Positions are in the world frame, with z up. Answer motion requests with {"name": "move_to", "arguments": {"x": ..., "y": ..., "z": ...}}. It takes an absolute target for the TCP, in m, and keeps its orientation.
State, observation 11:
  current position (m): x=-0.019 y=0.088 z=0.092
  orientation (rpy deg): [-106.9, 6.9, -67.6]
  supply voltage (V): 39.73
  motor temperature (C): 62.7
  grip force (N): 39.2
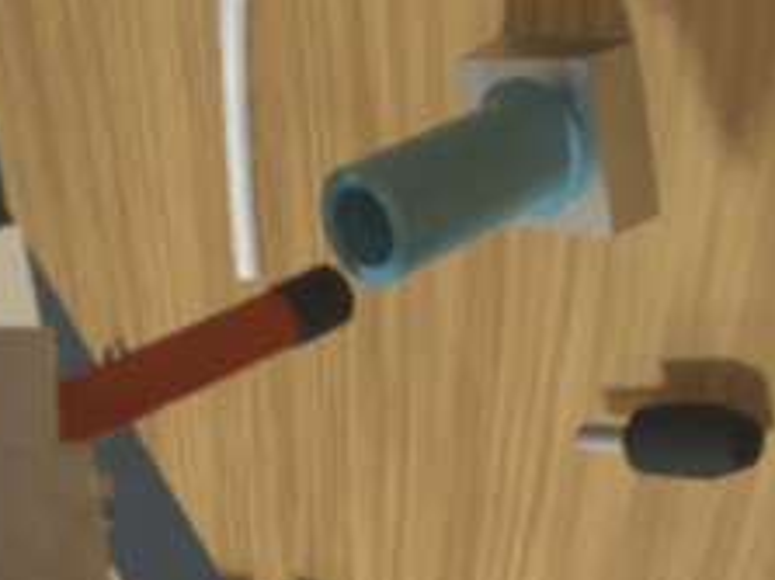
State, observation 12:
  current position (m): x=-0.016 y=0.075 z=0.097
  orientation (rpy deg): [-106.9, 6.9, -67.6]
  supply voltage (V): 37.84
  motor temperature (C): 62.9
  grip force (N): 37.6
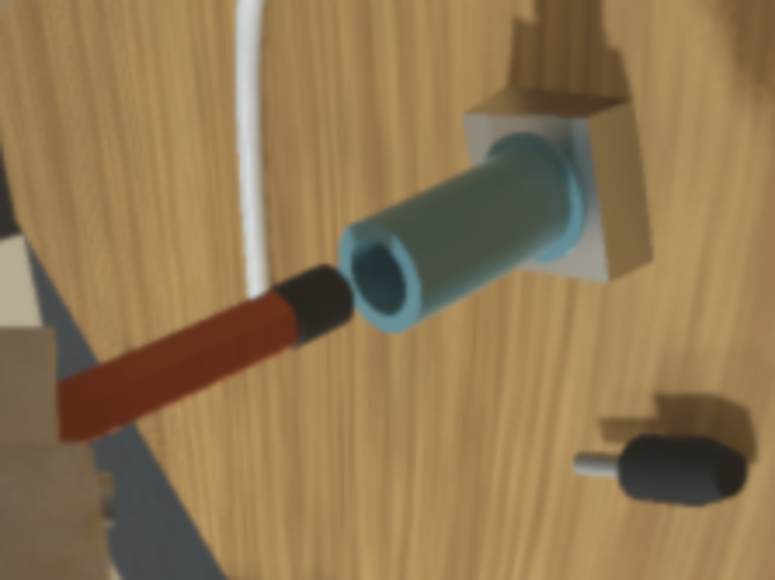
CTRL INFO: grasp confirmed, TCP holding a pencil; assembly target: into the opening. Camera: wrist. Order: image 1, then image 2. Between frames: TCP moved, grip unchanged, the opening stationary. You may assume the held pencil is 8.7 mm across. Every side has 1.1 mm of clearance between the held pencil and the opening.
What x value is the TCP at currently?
-0.016
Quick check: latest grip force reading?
37.6 N
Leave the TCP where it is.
{"name": "move_to", "arguments": {"x": -0.016, "y": 0.075, "z": 0.097}}
